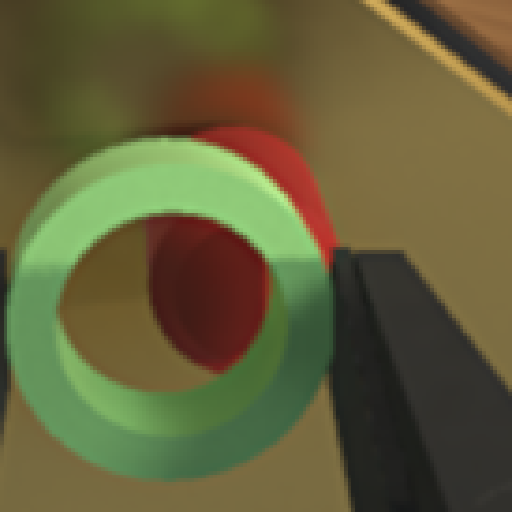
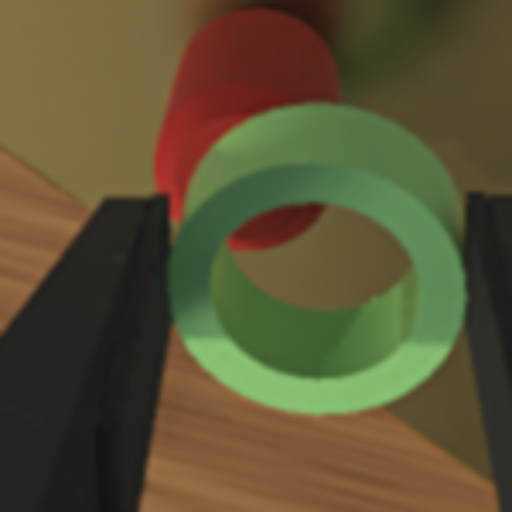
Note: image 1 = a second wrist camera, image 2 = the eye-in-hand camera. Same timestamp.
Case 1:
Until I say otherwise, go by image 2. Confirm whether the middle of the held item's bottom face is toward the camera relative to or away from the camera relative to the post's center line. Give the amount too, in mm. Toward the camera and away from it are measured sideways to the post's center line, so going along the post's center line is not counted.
Away, 1.4 mm
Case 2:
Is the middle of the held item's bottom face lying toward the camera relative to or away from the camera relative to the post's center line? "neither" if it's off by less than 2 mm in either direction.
neither
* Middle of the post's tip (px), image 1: [249, 294]
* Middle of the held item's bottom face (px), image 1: [162, 289]
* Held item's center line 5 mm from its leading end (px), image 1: [167, 307]
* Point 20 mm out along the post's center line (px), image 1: [271, 398]
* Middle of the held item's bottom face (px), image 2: [322, 227]
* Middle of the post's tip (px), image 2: [242, 179]
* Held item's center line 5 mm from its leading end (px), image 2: [318, 260]
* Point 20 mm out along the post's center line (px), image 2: [224, 296]
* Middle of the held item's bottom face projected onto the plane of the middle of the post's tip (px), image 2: [324, 203]
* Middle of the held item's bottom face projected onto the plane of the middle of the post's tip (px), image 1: [161, 269]
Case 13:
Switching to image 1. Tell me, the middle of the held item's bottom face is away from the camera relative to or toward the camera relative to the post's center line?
Toward
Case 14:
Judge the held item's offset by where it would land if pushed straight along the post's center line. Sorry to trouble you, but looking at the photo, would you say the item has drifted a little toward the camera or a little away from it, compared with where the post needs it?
toward
